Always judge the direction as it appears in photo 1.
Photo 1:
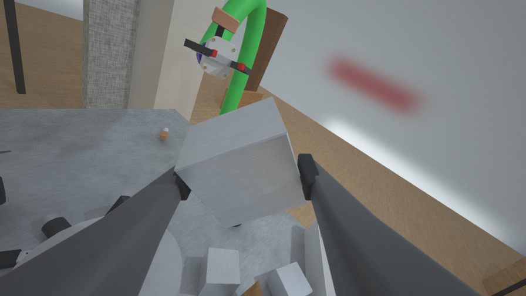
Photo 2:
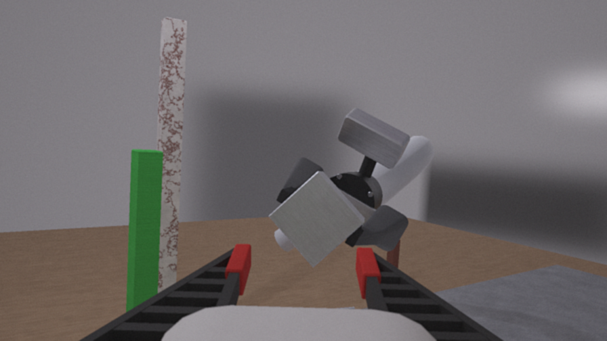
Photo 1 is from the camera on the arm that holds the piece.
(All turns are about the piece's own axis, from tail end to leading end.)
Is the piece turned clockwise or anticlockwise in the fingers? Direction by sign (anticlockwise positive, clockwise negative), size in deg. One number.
18
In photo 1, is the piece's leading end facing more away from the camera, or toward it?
Away
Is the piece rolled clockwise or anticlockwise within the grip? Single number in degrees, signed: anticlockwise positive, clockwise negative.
18
